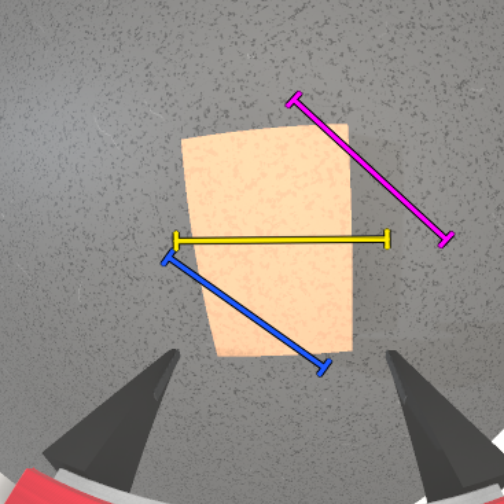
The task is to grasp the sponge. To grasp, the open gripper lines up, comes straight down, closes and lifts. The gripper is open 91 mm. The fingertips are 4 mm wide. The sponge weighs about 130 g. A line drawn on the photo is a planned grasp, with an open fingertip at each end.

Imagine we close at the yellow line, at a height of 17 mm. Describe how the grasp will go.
It's held firmly, and lifts cleanly.
